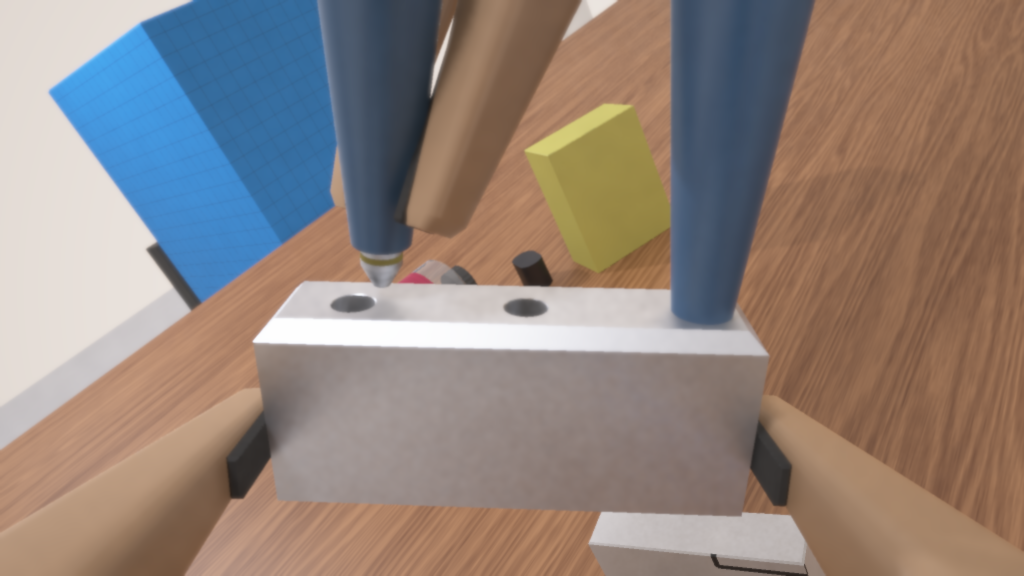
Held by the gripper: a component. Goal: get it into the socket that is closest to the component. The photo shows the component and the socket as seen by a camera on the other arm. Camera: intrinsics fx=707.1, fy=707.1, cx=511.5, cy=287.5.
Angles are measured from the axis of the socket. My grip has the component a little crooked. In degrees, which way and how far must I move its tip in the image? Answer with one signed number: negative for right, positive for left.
-3°
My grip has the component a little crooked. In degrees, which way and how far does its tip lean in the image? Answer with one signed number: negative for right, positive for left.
3°
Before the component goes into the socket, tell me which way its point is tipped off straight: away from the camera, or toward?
Away
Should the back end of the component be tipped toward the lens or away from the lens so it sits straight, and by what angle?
Away from the lens, 7°
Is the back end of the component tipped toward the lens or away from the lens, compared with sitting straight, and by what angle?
Toward the lens, 7°
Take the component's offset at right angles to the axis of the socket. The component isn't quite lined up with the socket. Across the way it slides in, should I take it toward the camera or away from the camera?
toward
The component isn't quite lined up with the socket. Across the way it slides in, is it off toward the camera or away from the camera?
away
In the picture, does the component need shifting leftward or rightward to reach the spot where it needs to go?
It needs shifting leftward.
